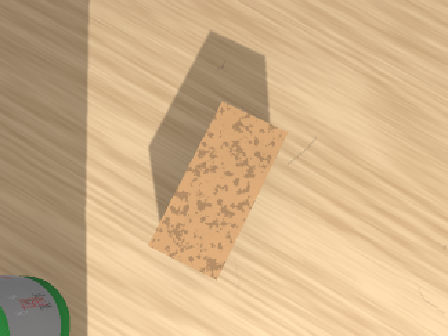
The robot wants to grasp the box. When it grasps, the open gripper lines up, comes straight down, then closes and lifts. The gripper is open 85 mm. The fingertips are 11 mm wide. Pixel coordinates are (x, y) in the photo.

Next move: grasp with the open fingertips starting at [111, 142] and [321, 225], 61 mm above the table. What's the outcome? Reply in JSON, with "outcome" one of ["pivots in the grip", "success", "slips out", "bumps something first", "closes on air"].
{"outcome": "closes on air"}
